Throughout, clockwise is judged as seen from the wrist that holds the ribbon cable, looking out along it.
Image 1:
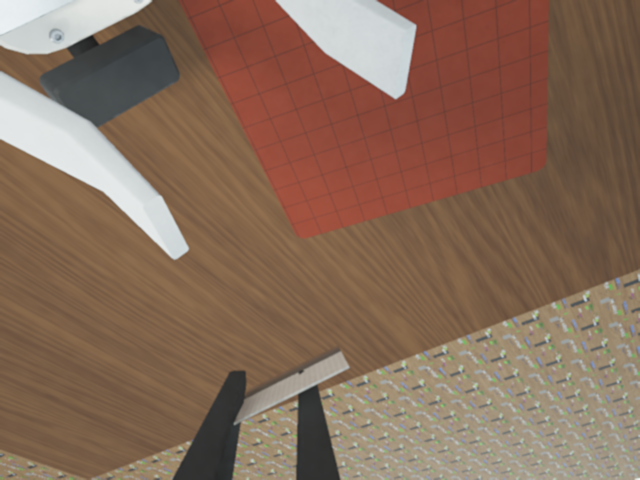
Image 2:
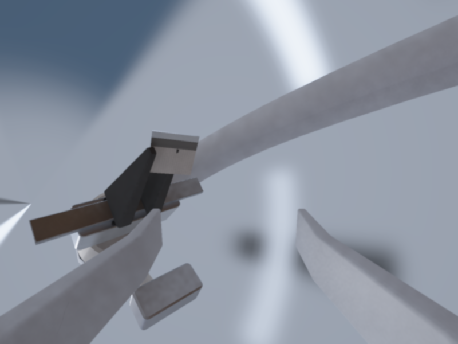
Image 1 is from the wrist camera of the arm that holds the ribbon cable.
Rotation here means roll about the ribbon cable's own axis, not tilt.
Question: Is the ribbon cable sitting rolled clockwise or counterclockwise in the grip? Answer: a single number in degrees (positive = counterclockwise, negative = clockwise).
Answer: 26
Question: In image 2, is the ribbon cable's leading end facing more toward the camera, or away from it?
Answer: toward
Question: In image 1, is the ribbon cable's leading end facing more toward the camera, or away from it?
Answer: away
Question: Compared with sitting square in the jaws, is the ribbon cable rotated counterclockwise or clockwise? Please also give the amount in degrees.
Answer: 26 degrees counterclockwise
